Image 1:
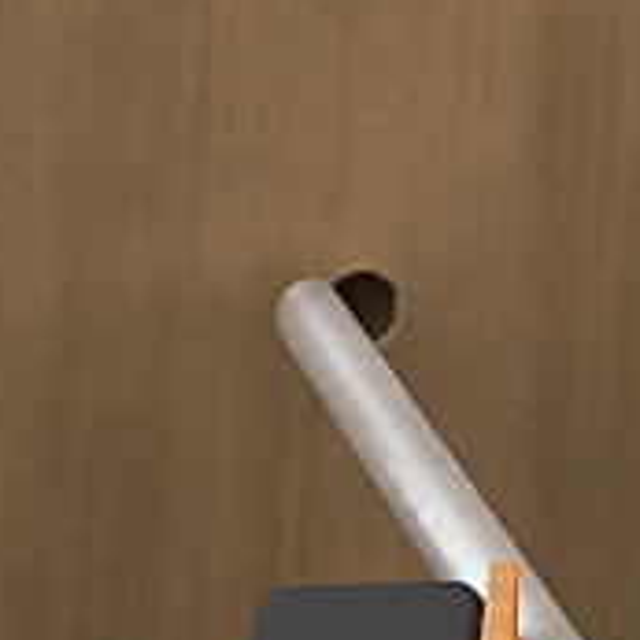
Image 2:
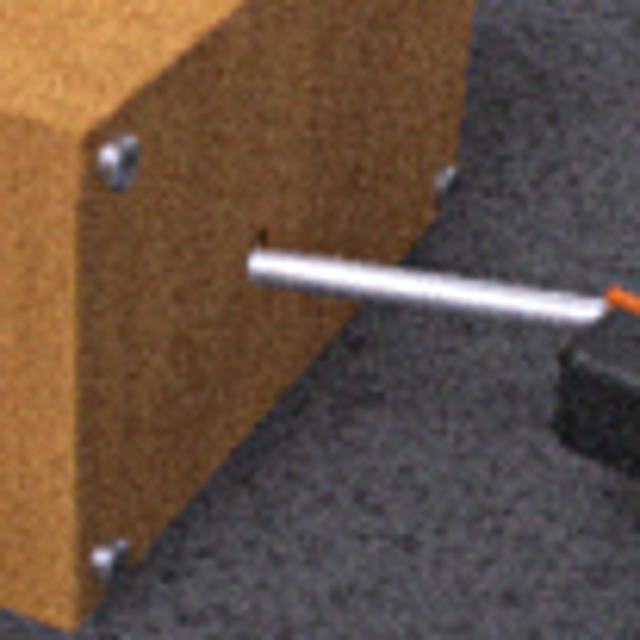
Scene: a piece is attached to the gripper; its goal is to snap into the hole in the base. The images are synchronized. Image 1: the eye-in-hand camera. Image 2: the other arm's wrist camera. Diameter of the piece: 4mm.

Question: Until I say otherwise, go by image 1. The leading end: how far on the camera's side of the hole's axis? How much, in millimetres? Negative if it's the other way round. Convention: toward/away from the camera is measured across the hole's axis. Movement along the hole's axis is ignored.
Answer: 0.8
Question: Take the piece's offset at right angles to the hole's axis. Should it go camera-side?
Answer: No.
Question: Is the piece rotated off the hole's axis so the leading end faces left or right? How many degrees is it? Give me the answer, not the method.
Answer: 17.6° left
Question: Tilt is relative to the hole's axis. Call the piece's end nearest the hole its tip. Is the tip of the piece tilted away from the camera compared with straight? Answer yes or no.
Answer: no
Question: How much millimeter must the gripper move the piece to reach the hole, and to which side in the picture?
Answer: 3.3 mm to the right
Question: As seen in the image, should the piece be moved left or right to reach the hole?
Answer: Right
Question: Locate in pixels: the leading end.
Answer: (306, 310)
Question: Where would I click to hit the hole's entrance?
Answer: (360, 312)
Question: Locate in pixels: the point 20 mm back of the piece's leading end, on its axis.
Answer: (417, 475)
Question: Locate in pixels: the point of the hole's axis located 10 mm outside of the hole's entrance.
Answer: (364, 391)
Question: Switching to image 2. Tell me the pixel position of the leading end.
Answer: (252, 265)
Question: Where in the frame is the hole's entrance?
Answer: (260, 251)
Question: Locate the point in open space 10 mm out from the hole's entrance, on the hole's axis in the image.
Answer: (346, 280)
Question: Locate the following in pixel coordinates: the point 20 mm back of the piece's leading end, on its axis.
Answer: (443, 294)
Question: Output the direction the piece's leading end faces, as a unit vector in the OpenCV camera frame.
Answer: [-0.99, -0.15, -0.07]
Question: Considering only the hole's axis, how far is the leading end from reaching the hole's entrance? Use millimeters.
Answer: 0.8 mm
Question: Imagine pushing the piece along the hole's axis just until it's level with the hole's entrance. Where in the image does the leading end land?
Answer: (245, 262)
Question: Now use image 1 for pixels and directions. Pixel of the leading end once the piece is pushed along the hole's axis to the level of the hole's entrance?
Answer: (306, 304)
